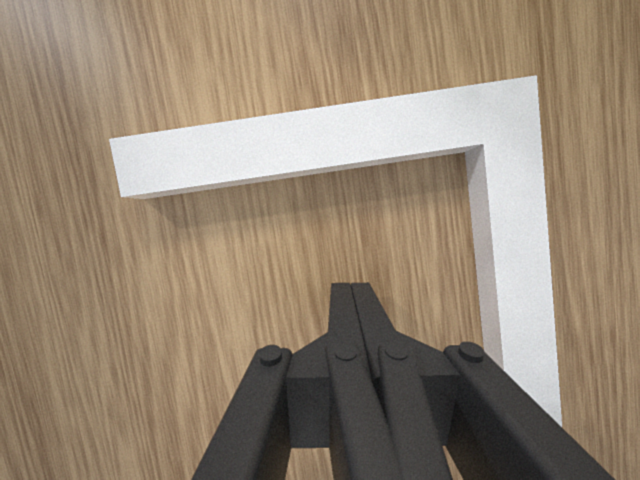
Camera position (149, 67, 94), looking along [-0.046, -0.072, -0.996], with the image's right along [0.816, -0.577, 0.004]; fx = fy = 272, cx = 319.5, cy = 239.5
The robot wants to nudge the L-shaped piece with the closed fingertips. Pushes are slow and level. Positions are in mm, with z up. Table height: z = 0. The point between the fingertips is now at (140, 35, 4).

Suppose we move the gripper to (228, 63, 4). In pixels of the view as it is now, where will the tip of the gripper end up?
(528, 81)

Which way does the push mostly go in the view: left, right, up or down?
up

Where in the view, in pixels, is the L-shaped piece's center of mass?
(416, 223)

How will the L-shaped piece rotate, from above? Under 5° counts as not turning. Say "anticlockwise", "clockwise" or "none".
none

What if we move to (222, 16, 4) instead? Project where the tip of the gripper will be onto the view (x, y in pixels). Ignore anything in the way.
(585, 213)

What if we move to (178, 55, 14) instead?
(421, 193)
